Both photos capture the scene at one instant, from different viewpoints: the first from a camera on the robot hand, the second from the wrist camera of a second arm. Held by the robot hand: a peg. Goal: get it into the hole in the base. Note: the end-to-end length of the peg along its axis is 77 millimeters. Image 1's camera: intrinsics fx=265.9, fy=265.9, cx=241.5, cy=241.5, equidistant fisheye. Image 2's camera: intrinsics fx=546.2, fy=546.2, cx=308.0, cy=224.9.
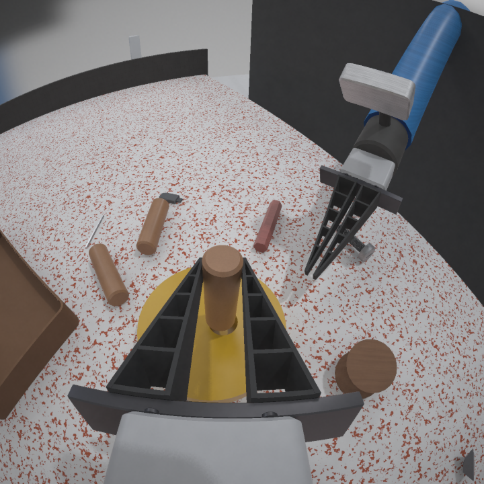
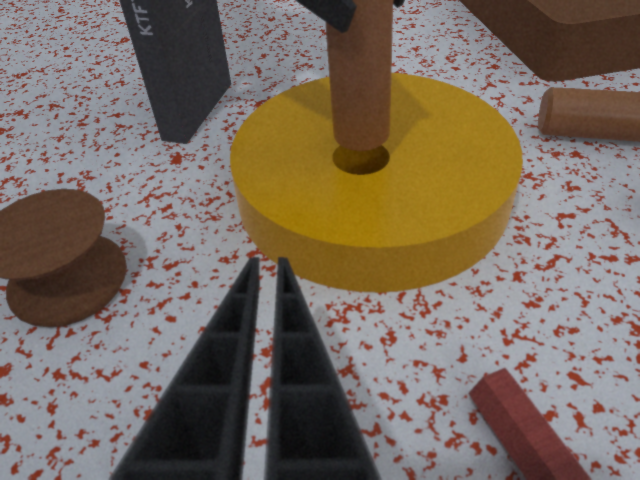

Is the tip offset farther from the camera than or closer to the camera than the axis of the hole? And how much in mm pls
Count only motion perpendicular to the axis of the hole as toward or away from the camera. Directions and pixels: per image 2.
Farther, 2 mm

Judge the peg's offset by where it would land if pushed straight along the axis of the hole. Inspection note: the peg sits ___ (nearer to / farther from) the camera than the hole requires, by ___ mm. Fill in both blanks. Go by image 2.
Farther from, 2 mm

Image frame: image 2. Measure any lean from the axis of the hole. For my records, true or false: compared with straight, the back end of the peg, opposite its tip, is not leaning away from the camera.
True

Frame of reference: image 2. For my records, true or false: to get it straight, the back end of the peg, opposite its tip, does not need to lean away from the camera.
False

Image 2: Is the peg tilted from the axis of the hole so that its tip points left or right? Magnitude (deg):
Right, 2°

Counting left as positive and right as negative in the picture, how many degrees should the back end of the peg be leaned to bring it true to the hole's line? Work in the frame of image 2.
-2°
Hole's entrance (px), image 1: (223, 321)
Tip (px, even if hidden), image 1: (220, 318)
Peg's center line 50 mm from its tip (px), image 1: (221, 284)
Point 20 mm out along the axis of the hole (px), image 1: (222, 311)
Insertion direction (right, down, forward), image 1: [-0.03, 0.66, 0.75]
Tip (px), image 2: (361, 136)
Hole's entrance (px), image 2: (360, 156)
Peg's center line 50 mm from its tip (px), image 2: (358, 23)
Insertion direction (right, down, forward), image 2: [0.06, 0.72, 0.70]
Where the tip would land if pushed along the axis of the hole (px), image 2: (361, 153)
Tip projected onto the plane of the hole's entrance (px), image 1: (220, 323)

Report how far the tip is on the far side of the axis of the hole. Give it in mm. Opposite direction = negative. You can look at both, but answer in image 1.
-1

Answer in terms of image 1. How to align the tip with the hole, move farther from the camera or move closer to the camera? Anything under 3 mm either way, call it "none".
none
